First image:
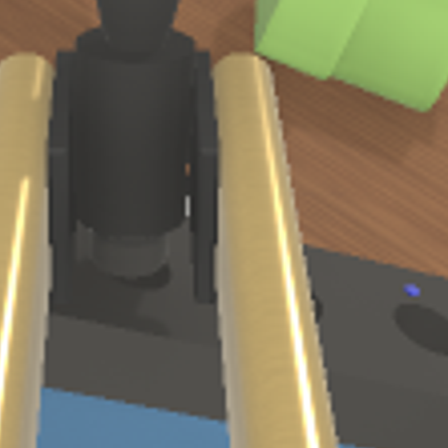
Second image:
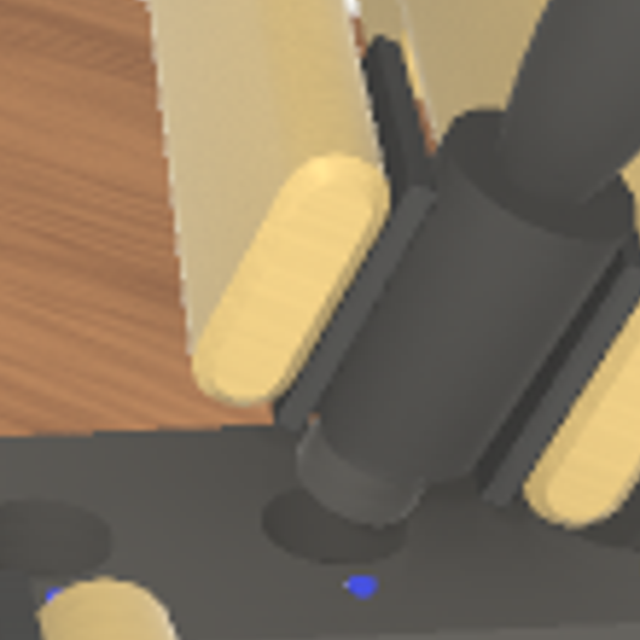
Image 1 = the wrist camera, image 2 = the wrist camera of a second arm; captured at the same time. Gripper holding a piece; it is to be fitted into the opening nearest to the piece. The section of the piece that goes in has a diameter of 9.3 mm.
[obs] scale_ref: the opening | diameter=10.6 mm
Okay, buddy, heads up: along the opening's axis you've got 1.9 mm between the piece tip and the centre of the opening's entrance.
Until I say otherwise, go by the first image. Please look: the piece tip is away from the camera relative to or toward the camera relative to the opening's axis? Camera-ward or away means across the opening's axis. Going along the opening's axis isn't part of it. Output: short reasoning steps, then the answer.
The first image: tip at (128, 260), opening at (132, 262)
The second image: tip at (351, 483), opening at (334, 524)
Let g be the gap along the axis, d the offset away from the first image's camera, and s the offset to the right in the first image
s ≈ -0.6 mm
In the first image it looks 0.1 mm out along the axis: 0.85 g + 0.53 d = 0.1
In the second image it looks 3.1 mm out along the axis: 0.84 g - 0.54 d + 0.04 s = 3.1
Solving: g = 1.9 mm, d = -2.8 mm
Answer: Toward

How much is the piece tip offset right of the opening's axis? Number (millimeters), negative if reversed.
-0.6

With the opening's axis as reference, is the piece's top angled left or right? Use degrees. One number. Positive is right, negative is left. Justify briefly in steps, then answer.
Tip at (128, 260)
30 mm back along its center line: (136, 32)
If it were straight, that would be at (220, 58)
The difference has a component of 87.7 px left
At about 8.67 px/mm, that's 87.7 / 8.67 = 10.1 mm
Its top leans asin(10.1 / 30) = 20° that way, so its tip points right
Answer: -20
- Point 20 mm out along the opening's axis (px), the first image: (191, 134)
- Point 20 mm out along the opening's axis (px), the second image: (368, 283)
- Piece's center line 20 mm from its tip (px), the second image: (480, 273)
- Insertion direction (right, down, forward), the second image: [0.01, 0.80, 0.61]
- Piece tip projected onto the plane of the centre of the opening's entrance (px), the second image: (348, 505)
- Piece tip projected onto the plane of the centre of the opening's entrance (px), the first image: (123, 271)
